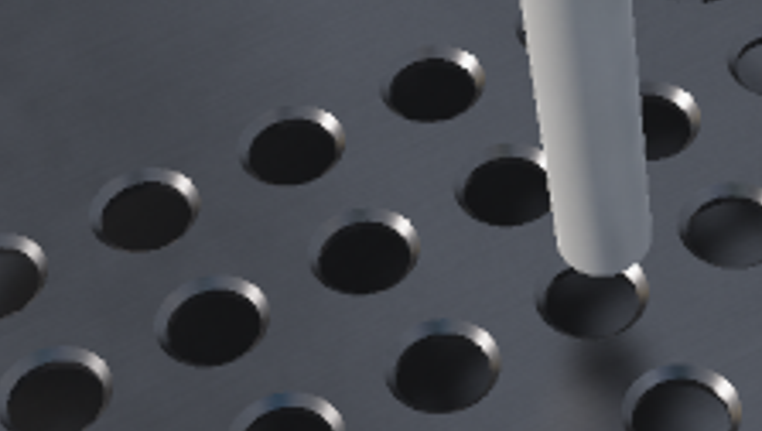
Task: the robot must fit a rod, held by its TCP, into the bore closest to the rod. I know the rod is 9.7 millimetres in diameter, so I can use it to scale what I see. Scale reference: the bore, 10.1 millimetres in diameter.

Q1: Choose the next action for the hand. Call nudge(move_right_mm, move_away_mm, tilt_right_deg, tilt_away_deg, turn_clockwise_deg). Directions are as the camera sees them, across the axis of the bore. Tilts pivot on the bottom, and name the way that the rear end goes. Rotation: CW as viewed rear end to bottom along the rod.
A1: nudge(-1.6, 1.2, 3, 4, 0)

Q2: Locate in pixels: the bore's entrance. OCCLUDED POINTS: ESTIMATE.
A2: (591, 293)

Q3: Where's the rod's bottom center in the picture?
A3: (605, 243)

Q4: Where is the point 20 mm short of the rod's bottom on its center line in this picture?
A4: (590, 123)

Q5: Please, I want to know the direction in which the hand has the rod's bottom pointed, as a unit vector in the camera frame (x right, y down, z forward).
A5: [0.08, 0.55, 0.83]

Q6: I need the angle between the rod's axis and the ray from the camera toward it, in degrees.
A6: 35 deg

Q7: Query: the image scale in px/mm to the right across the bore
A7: 9.4

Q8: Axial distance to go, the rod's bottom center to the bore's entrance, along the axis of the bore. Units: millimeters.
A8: 9.8 mm

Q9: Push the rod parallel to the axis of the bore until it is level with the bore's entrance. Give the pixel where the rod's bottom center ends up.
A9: (606, 301)
